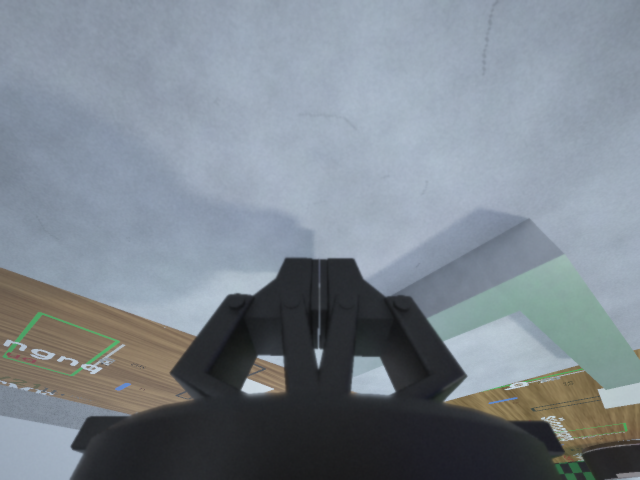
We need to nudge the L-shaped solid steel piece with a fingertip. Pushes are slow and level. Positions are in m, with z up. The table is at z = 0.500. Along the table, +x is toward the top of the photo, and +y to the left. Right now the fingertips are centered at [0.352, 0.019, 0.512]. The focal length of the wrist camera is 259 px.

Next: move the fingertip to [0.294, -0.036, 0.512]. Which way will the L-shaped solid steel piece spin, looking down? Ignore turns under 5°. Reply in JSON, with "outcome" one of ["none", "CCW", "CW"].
{"outcome": "CCW"}

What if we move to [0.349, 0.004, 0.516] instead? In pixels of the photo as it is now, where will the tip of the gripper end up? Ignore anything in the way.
[362, 295]

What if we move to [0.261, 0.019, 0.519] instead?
[319, 391]

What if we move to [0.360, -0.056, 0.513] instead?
[544, 267]

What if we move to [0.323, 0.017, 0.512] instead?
[323, 322]

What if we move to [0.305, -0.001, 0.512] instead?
[362, 342]
